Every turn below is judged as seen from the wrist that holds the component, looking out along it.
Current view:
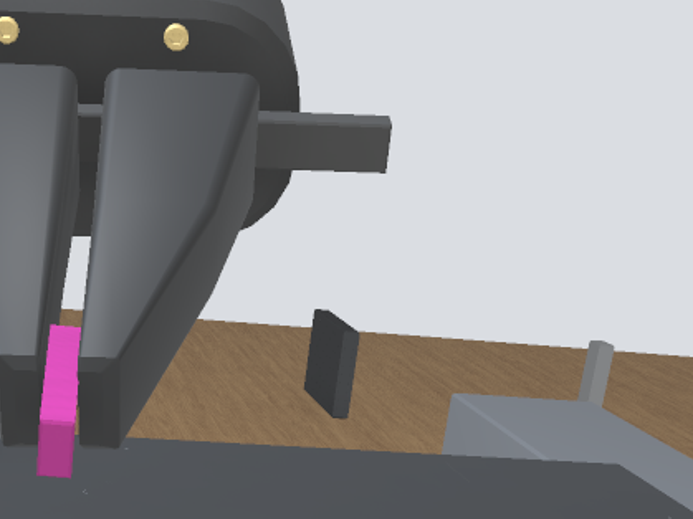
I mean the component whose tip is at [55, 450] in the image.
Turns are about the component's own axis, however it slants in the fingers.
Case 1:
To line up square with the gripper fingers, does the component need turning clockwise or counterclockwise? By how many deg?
clockwise, 5 deg
